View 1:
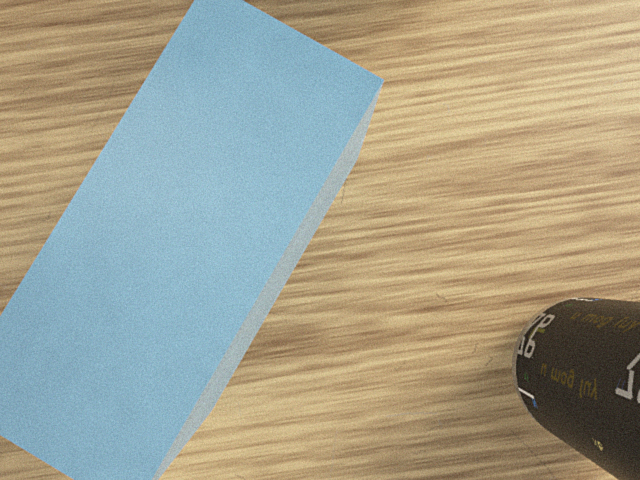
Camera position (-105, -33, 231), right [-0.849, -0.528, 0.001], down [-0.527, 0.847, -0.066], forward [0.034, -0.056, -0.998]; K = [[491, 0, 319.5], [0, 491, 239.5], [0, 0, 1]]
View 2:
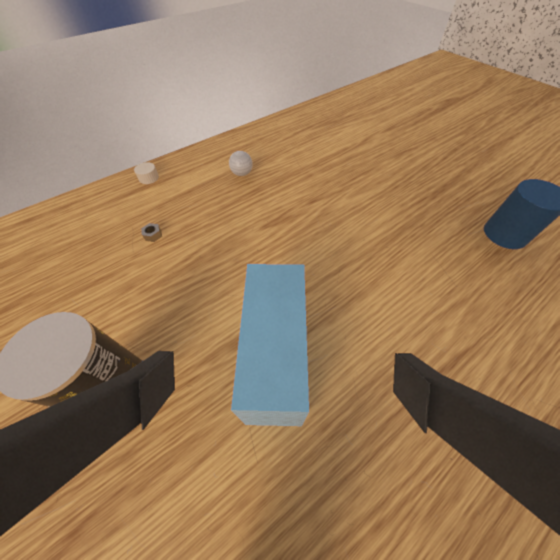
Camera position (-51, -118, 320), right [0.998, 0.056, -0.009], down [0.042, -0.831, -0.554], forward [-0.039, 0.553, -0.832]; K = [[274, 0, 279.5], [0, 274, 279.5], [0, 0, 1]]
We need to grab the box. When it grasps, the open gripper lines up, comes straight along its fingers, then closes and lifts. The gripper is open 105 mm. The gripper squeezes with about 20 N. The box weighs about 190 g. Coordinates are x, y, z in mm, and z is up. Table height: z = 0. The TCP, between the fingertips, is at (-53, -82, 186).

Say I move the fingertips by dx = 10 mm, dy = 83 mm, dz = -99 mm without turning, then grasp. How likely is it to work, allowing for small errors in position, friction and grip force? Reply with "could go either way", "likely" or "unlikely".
could go either way

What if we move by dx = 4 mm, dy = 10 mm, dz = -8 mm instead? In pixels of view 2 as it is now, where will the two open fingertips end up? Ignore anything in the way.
(192, 356) and (393, 357)

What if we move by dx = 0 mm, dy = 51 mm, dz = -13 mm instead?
(202, 293) and (371, 293)
